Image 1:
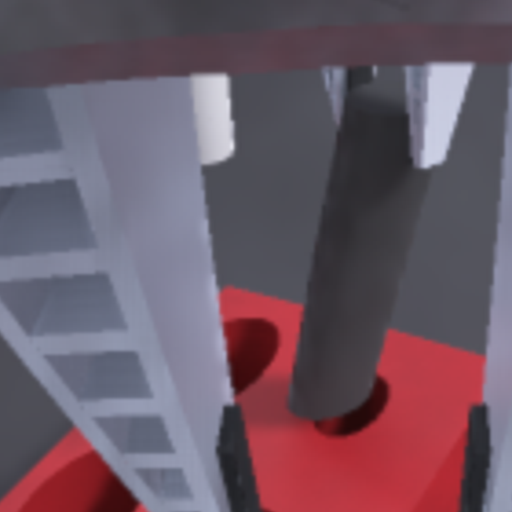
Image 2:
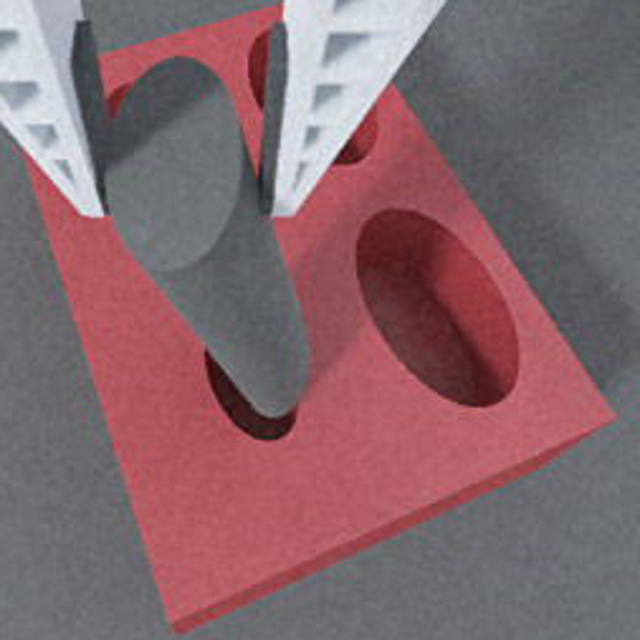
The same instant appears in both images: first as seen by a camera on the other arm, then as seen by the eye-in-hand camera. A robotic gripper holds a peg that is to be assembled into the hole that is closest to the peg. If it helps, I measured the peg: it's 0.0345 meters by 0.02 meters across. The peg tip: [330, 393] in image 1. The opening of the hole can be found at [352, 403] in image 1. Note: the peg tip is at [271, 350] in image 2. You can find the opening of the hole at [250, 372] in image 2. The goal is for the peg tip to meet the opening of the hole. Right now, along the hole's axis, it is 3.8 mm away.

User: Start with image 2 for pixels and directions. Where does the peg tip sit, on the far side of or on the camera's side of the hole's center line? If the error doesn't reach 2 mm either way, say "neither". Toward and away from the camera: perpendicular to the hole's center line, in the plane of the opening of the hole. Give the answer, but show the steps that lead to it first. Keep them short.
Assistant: Image 2: tip at [271, 350], hole at [250, 372]
Image 1: tip at [330, 393], hole at [352, 403]
Let g be the gap along the axis, d the offset away from image 2's camera, and s the offset to the right in image 2
s ≈ 4.6 mm
In image 2 it looks 6.6 mm out along the axis: 0.32 g + 0.95 d - 0.03 s = 6.6
In image 1 it looks 3.7 mm out along the axis: 0.77 g - 0.32 d + 0.56 s = 3.7
Solving: g = 3.9 mm, d = 5.8 mm
Answer: far side

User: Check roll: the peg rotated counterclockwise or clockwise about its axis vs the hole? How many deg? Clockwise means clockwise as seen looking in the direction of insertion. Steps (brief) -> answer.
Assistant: Across its tip, its midline runs from [235, 352] to [309, 348]
Matched to the hole, that would run from [238, 365] to [305, 334]
So it's rolled about 22° clockwise
Answer: clockwise, 22 degrees

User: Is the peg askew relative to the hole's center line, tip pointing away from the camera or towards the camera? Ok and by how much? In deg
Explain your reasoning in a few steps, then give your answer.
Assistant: Tip at [271, 350]
50 mm back along its center line: [241, 291]
If it were straight, that would be at [286, 267]
The difference has a component of 28.0 px towards the camera
At about 4.32 px/mm, that's 28.0 / 4.32 = 6.5 mm
Its top leans asin(6.5 / 50) = 7° that way, so its tip points away from the camera
Answer: away, 7 degrees
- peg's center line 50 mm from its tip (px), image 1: [356, 277]
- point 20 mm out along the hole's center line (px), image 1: [350, 357]
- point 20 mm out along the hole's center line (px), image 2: [254, 346]
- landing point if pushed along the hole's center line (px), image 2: [271, 355]
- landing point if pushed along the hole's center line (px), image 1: [330, 402]

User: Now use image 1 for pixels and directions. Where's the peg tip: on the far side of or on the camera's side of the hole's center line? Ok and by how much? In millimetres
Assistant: far side, 1.3 mm

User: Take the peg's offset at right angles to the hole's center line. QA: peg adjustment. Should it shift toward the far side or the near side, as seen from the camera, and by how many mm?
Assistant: Near side, 1.3 mm
